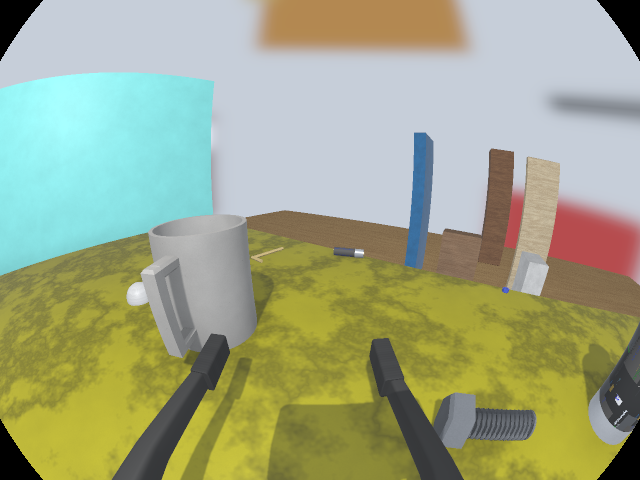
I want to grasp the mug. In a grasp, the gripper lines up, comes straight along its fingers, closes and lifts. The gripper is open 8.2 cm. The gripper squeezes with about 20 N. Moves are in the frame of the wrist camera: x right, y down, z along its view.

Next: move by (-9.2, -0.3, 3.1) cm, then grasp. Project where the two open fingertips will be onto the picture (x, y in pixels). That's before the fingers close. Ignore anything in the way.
(147, 308) and (231, 320)

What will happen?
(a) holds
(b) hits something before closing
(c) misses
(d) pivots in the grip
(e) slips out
a
